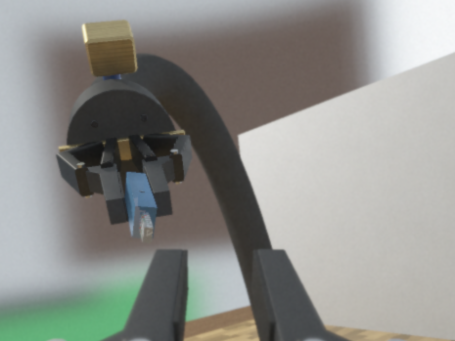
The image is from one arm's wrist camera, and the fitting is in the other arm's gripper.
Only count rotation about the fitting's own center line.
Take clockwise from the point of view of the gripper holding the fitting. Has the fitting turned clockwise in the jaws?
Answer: No
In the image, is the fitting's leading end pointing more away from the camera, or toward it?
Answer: Toward
